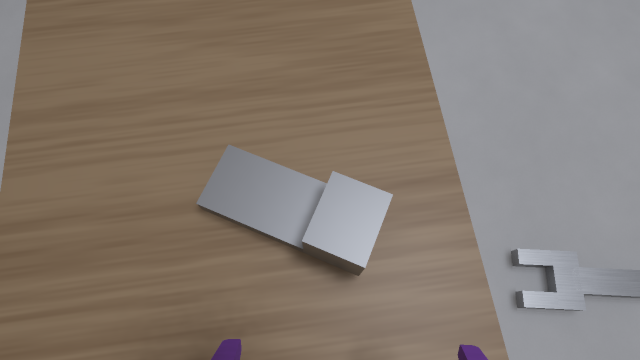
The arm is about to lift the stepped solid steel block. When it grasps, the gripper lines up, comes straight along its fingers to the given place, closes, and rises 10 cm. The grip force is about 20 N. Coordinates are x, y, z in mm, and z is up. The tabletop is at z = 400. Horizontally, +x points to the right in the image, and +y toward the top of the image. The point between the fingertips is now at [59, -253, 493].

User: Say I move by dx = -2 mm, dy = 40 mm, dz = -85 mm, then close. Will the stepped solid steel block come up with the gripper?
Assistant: No.
